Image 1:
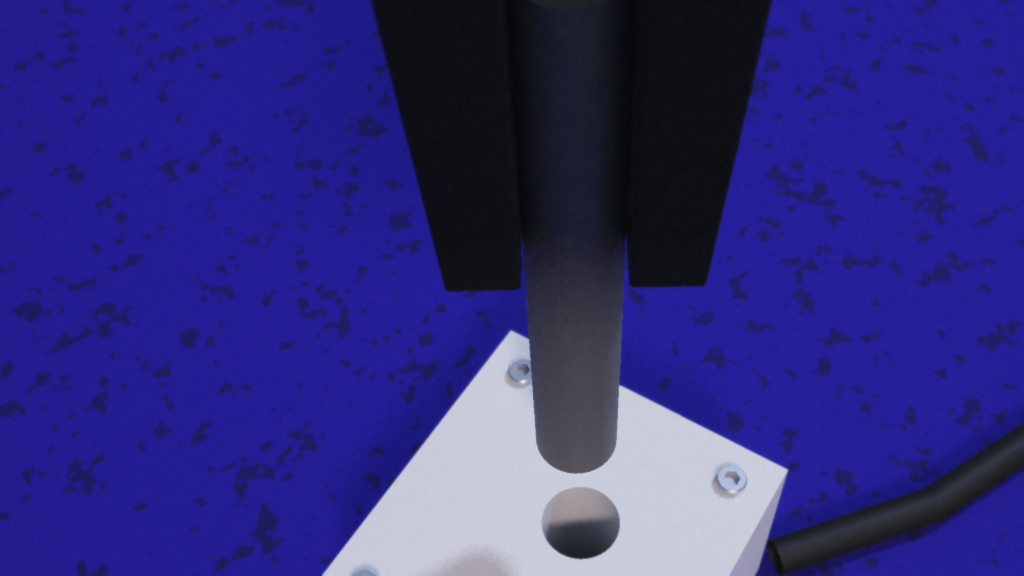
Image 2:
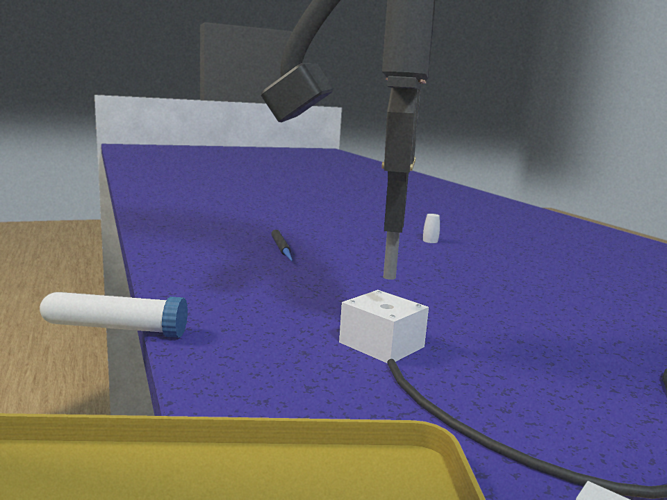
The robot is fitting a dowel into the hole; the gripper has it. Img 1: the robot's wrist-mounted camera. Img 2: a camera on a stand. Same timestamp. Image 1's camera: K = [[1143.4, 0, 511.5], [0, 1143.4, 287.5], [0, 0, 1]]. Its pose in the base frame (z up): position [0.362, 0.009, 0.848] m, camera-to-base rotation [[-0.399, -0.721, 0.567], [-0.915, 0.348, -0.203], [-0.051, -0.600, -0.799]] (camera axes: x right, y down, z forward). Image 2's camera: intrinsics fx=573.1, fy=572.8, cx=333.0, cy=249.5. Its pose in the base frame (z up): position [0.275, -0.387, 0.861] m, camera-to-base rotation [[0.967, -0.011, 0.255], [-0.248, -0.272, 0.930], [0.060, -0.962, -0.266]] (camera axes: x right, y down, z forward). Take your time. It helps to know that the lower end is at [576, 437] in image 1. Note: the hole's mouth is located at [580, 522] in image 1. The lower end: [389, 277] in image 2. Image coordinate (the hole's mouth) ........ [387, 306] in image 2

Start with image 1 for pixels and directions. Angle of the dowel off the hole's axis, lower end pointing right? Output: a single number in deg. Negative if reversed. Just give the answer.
0.0
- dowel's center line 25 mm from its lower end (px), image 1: [574, 308]
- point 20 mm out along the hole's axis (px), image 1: [580, 446]
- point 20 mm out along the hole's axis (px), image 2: [389, 280]
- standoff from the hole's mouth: 22.3 mm
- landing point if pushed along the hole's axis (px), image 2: [386, 306]
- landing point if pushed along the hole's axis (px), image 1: [577, 523]

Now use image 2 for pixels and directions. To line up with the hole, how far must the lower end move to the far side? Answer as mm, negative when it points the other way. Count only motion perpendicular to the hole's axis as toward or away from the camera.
-0.4
